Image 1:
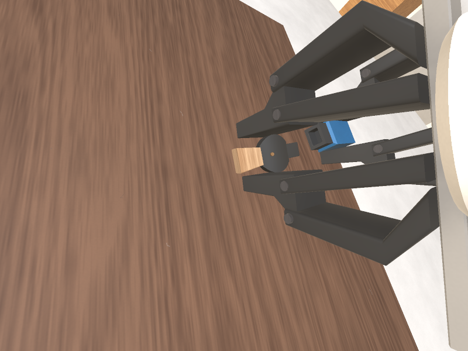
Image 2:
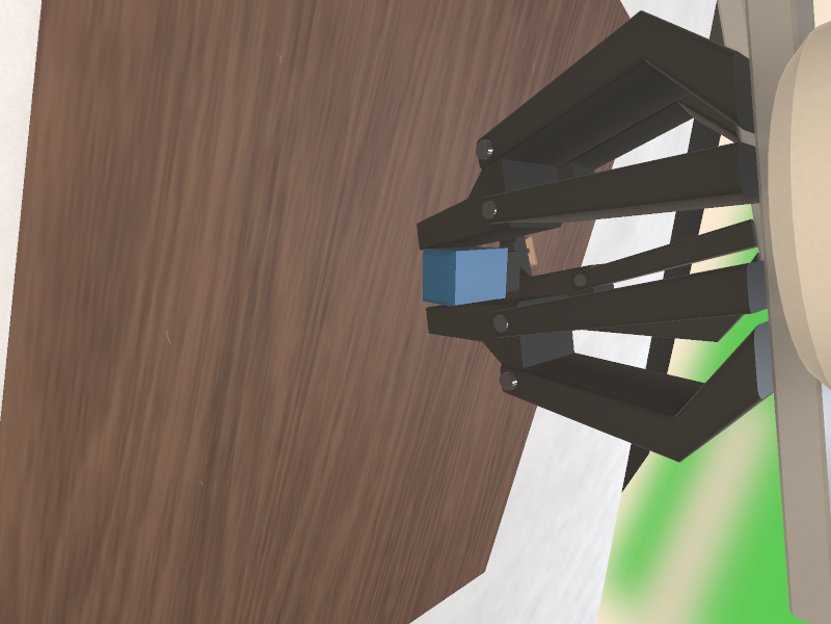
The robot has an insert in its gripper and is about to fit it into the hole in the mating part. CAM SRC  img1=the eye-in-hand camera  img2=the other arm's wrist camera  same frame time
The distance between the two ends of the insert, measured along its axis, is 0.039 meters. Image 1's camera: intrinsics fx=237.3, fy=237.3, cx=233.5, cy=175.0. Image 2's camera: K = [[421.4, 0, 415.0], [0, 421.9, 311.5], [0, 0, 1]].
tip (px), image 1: (296, 149)
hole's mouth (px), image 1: (314, 136)
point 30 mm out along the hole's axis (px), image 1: (284, 138)
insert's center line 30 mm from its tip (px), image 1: (251, 158)
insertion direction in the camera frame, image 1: [0.76, -0.12, 0.63]
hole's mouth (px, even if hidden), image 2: (507, 269)
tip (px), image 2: (507, 254)
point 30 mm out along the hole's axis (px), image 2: (550, 264)
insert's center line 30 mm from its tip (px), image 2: (519, 252)
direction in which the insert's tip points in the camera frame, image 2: [-0.38, 0.15, -0.91]
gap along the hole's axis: 11.5 mm
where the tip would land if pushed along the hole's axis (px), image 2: (489, 256)
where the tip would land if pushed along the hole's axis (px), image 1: (306, 148)
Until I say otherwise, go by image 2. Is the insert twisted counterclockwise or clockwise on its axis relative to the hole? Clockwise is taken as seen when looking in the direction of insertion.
clockwise
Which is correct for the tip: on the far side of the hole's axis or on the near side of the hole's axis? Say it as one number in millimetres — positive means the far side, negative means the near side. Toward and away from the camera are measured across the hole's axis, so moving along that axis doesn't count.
7.3
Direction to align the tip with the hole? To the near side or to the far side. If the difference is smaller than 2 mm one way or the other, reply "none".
near side
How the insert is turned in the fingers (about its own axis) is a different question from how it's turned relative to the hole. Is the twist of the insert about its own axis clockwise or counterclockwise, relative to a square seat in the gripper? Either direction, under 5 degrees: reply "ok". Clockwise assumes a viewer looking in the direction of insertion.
ok
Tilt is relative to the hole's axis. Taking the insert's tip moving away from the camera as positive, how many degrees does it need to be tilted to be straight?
24.7°
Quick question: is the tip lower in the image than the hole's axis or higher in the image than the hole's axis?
higher
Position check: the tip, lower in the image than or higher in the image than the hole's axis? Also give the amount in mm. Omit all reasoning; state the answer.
higher, 5.5 mm
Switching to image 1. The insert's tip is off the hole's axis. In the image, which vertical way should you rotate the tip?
Down
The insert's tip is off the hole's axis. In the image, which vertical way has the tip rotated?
Up
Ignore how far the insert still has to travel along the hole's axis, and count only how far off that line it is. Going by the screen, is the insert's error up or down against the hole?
The error is down on the screen.
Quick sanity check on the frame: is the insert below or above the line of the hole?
Below
